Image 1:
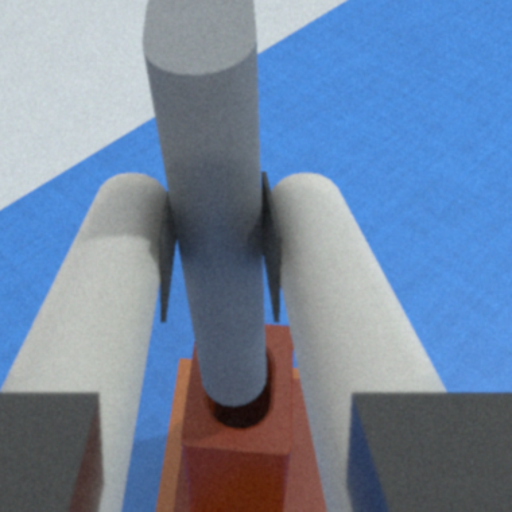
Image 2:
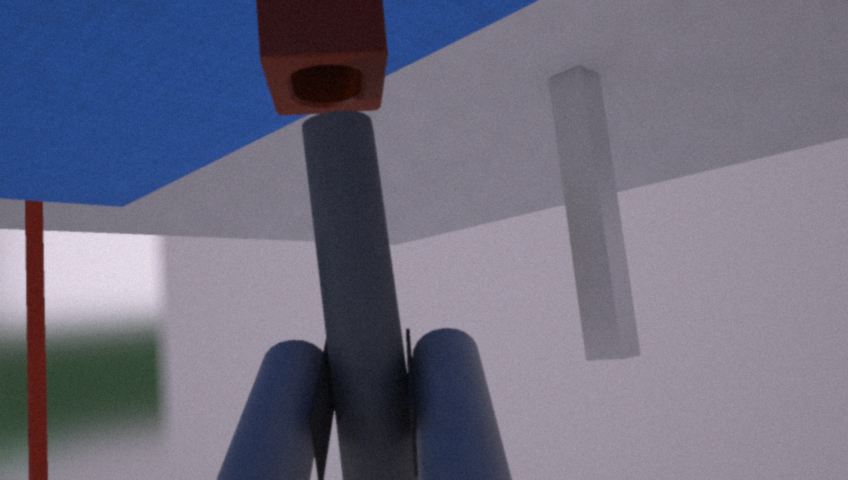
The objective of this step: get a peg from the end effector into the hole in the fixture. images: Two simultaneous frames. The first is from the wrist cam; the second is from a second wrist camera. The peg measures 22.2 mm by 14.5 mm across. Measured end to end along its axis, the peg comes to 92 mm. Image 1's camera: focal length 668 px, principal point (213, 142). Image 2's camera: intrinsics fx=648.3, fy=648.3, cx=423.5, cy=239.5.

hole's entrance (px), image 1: (240, 380)
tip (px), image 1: (233, 357)
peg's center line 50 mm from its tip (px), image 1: (219, 220)
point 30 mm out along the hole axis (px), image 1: (240, 307)
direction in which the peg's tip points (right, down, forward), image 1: [0.07, 0.70, 0.71]
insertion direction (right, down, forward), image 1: [0.02, 0.74, 0.67]
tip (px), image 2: (339, 131)
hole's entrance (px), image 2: (327, 87)
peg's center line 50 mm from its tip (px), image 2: (369, 368)
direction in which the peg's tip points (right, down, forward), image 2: [-0.14, -0.97, 0.19]
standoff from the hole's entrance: 10 mm
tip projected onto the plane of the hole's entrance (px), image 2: (335, 87)
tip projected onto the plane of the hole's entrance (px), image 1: (233, 379)
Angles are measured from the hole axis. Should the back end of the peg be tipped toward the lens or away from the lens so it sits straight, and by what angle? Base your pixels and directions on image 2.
Away from the lens, 3°
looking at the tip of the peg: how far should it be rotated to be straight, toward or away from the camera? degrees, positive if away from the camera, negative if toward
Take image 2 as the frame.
-3°
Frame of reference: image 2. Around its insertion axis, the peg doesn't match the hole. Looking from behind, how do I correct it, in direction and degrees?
Clockwise by 6°
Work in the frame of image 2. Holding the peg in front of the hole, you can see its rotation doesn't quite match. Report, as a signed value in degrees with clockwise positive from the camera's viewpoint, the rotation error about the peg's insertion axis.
-6 degrees
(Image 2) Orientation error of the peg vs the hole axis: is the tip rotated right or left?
left
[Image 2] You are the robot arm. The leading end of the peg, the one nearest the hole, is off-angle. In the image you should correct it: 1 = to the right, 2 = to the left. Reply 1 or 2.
1
